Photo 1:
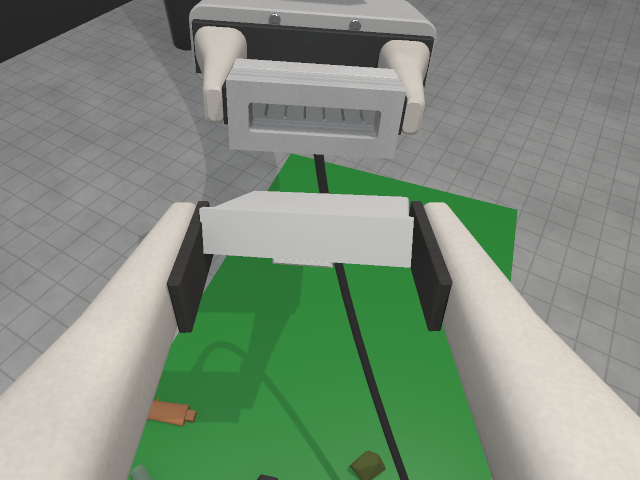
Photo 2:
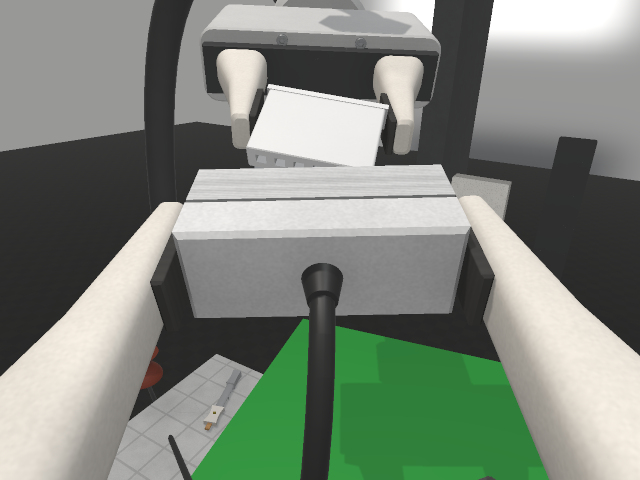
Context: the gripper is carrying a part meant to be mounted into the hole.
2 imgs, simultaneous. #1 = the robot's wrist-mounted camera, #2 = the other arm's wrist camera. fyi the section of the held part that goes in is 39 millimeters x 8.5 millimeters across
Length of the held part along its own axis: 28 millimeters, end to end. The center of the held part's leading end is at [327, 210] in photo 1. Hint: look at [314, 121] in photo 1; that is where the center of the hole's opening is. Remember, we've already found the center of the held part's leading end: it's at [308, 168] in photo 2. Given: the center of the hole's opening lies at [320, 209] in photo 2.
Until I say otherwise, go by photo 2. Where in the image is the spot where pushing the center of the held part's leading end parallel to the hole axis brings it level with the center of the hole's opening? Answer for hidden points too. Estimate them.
[306, 239]
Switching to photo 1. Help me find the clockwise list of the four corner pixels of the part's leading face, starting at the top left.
[252, 190], [409, 196], [406, 231], [252, 223]
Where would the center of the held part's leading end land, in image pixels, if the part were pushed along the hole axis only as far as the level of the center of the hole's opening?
[324, 148]
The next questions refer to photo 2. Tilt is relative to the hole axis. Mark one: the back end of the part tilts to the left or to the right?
right
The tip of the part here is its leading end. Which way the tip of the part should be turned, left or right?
It should be turned to the right.
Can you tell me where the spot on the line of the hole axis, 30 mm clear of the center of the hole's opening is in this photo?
[319, 151]
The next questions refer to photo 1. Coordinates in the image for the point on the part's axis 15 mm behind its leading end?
[315, 222]
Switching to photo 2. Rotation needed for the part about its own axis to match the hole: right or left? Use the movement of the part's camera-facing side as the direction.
Left
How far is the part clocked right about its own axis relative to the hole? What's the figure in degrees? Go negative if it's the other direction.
5
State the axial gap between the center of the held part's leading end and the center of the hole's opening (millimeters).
36.4 mm
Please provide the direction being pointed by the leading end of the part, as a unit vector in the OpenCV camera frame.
[-0.21, 0.83, -0.51]
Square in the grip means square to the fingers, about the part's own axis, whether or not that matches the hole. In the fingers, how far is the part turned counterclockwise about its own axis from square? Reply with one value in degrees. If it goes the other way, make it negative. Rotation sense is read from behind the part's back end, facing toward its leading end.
-1
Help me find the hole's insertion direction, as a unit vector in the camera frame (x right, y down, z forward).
[0.01, 0.60, -0.80]
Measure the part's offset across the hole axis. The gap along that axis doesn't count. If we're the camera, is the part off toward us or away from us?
away from us
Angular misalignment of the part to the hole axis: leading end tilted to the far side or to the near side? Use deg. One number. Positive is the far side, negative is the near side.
22
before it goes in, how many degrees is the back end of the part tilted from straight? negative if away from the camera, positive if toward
+22°
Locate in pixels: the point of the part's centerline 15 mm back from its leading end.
[319, 133]
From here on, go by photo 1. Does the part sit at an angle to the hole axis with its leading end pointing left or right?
Right
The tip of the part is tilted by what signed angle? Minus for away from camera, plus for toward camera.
-23°
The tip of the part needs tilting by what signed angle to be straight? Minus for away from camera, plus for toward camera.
+23°
